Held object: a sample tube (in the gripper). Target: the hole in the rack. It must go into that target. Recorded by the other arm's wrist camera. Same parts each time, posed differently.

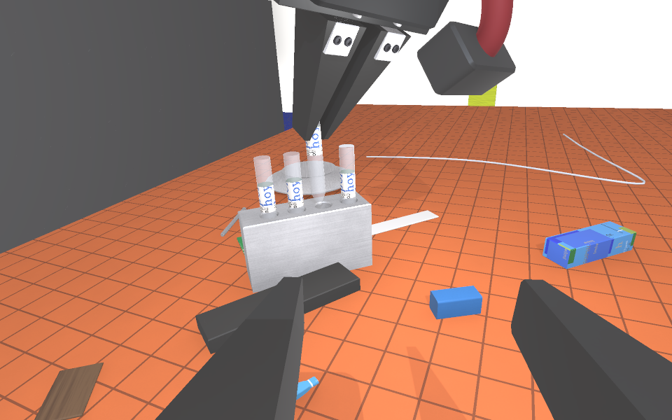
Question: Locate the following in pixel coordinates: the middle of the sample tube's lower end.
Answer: [319, 204]

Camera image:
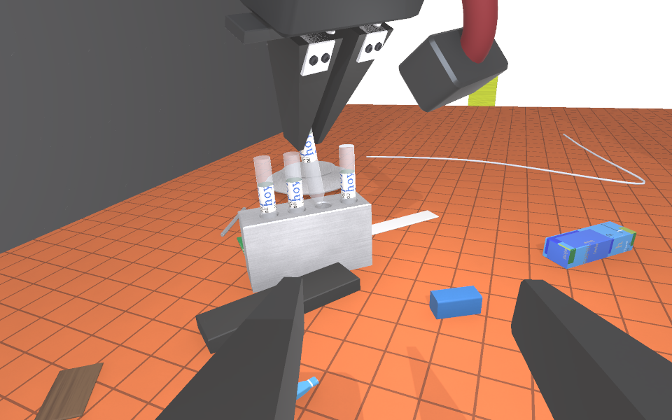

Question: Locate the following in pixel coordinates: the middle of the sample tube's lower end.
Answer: [319, 205]
